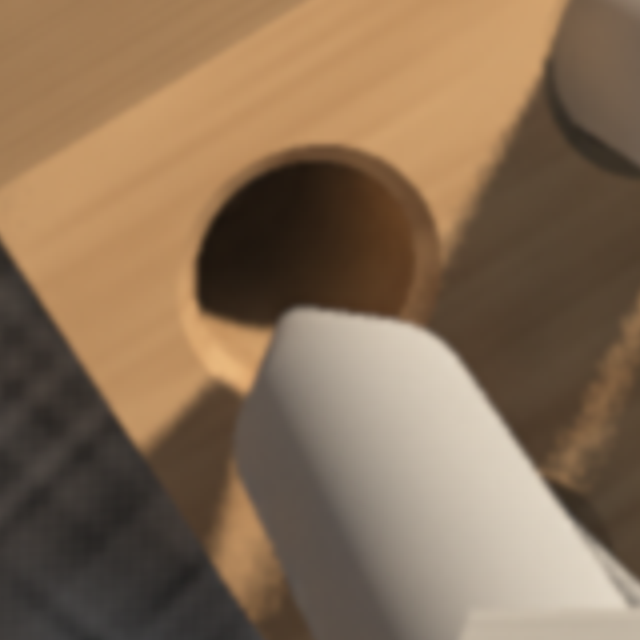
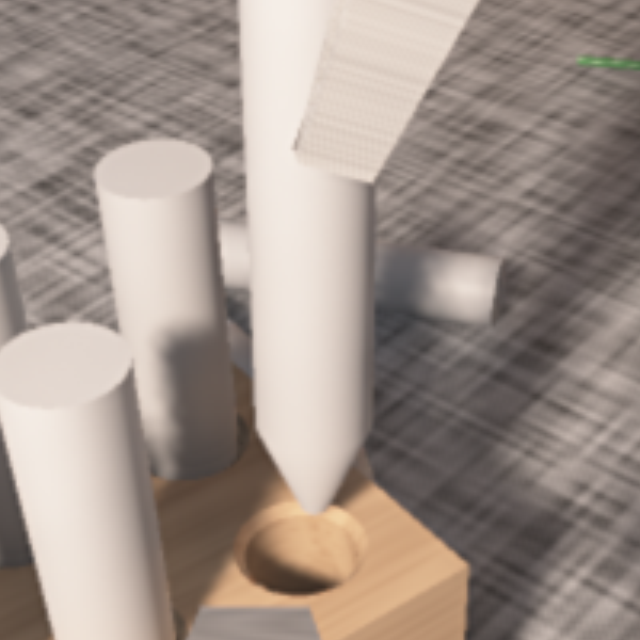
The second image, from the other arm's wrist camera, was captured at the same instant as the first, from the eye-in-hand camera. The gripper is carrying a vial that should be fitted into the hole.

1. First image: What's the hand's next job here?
Tilt the vial's rear end 3° to the right and 7° toward the top of the picture, pivoting on its tip. Shift the vial 0.0035 m to the right and 0.0028 m toward the top of the picture. Then guide it straight in.
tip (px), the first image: [300, 335]
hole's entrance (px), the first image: [312, 276]
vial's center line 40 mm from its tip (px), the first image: [430, 559]
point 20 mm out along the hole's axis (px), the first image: [380, 346]
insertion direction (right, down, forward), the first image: [-0.40, -0.29, 0.87]
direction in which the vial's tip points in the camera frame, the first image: [-0.36, -0.40, 0.84]
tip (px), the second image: [315, 506]
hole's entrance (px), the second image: [300, 547]
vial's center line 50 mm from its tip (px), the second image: [312, 264]
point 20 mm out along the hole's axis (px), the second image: [295, 468]
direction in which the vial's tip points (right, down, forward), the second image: [0.02, 0.80, 0.60]
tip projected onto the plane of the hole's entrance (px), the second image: [316, 534]
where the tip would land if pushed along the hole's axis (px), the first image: [277, 310]
